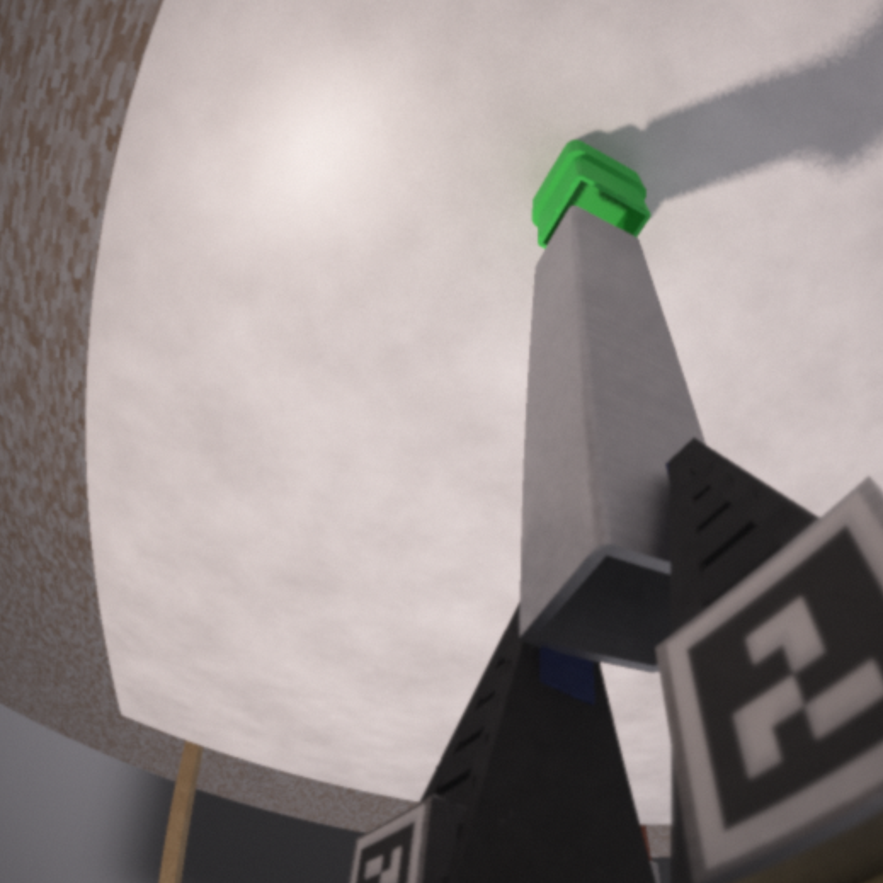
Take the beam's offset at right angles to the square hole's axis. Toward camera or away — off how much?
1 mm toward the camera.
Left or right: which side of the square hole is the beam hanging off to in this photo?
left
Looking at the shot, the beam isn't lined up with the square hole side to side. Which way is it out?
Left
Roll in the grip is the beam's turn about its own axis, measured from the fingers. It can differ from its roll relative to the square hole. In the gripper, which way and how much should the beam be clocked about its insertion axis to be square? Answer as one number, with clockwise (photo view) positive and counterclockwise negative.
12.7°
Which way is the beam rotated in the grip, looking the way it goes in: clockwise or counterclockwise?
counterclockwise
